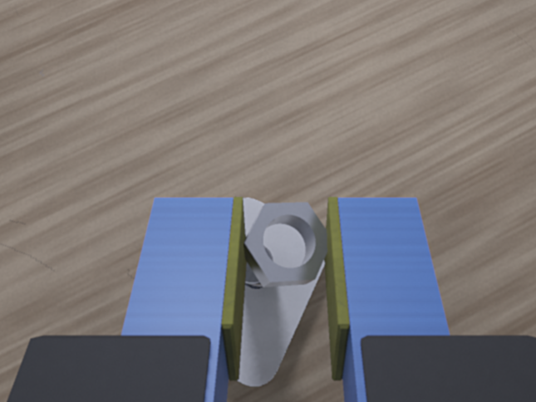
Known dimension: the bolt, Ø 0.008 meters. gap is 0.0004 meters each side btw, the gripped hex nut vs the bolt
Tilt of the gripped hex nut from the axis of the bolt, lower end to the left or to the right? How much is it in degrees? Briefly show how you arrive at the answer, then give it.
Lower end at x=281, y=248
10 mm back along its center line: x=293, y=236
If it were straight, that would be at x=280, y=241
The difference has a component of 13.3 px to the right
At about 6.34 px/mm, that's 13.3 / 6.34 = 2.1 mm
Its upper end leans asin(2.1 / 10) = 12° that way, so its lower end points to the left
Answer: 12° left
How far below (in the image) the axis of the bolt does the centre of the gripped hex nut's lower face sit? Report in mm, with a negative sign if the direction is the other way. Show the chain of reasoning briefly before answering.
Lower end at x=281, y=248, bolt at x=252, y=262
Gap along the axis ≈ 8.5 mm
Pushed straight on, it lands at x=281, y=253
Its miss has a component of 8.8 px toward the top of the picture
Scale that way ≈ 5.39 px/mm
Offset = 8.8 / 5.39 = 1.6 mm
Answer: -1.6
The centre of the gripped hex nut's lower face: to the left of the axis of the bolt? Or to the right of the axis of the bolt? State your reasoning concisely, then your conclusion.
Lower end at x=281, y=248, bolt at x=252, y=262
Gap along the axis ≈ 8.5 mm
Pushed straight on, it lands at x=281, y=253
Its miss has a component of 28.9 px to the right
Scale that way ≈ 5.31 px/mm
Offset = 28.9 / 5.31 = 5.4 mm
Answer: right
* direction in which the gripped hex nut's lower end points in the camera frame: [-0.21, 0.36, 0.91]
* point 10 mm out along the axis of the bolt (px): x=249, y=257
